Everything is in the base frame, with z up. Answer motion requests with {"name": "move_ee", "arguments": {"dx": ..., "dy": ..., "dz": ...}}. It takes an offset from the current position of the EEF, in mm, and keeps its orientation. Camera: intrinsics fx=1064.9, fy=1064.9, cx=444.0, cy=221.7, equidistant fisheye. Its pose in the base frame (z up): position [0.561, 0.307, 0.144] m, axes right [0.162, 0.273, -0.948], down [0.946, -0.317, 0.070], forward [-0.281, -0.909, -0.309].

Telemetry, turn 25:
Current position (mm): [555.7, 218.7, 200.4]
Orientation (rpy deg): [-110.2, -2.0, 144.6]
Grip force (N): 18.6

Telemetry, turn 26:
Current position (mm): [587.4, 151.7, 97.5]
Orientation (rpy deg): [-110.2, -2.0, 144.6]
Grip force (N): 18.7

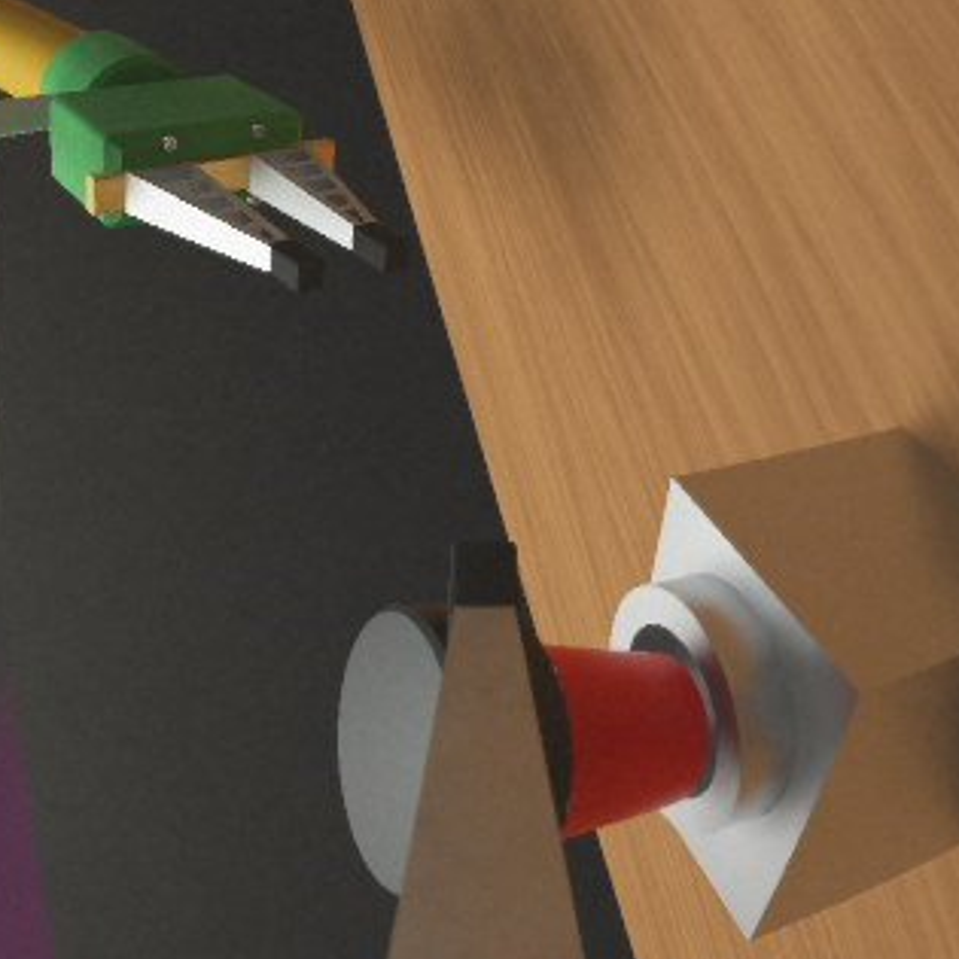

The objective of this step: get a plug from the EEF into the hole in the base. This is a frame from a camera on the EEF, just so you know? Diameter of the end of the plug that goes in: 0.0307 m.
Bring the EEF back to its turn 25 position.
{"name": "move_ee", "arguments": {"dx": -31.7, "dy": 67.0, "dz": 102.9}}
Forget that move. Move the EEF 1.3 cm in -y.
{"name": "move_ee", "arguments": {"dx": 0.0, "dy": -13.0, "dz": 0.0}}
